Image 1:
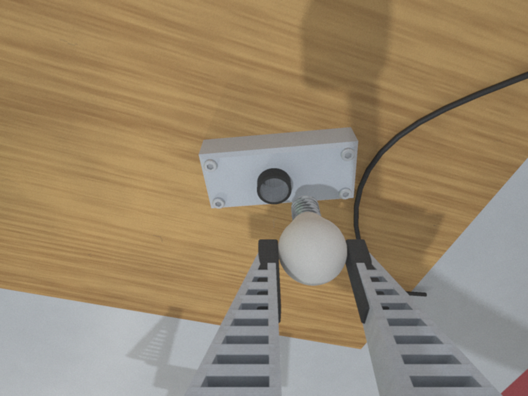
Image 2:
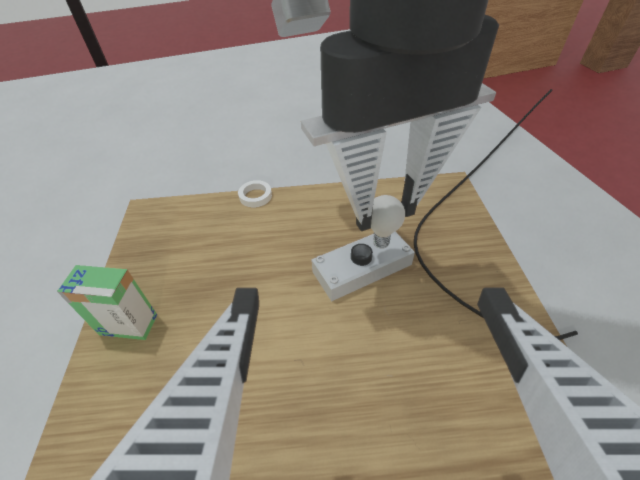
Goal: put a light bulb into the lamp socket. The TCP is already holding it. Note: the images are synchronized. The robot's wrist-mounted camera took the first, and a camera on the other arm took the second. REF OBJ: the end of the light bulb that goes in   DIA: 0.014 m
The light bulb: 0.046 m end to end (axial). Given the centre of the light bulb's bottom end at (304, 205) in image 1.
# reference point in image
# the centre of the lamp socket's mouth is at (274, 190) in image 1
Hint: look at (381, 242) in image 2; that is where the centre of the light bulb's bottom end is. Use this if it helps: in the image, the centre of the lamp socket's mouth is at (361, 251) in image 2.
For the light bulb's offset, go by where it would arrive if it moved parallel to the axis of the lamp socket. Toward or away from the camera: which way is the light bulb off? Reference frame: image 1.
Away from the camera
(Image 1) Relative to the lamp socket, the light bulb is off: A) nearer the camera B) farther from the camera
B
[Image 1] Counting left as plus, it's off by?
-15 mm
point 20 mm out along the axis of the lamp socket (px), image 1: (275, 214)
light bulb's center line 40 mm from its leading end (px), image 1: (314, 265)
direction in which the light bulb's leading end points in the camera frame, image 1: [0.00, -0.59, 0.81]
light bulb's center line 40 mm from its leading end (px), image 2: (386, 206)
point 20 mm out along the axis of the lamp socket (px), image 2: (363, 234)
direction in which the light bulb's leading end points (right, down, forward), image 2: [0.04, 0.67, 0.74]
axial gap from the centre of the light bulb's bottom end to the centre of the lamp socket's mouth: 8 mm
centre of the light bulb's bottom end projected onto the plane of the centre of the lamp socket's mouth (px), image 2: (380, 249)
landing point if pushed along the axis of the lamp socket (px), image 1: (303, 196)
